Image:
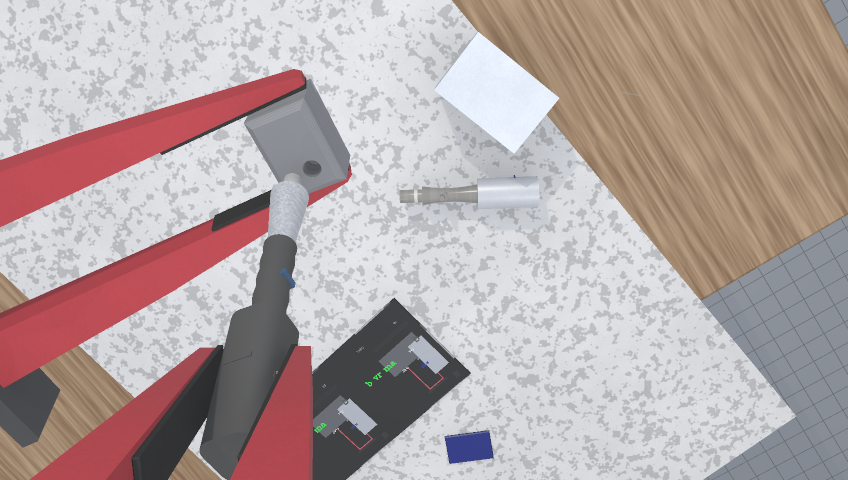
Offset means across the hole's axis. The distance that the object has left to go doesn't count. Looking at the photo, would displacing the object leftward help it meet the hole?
No
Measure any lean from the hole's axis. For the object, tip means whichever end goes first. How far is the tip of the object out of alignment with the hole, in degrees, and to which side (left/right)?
3.4 degrees, left
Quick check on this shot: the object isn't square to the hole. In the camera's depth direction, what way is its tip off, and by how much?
Toward the camera, 4.9°
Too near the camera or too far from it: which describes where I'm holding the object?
Too far from it.
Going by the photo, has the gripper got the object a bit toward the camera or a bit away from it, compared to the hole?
A bit away from the camera, 4 mm.
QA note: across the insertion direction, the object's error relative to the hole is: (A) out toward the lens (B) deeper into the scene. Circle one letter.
B
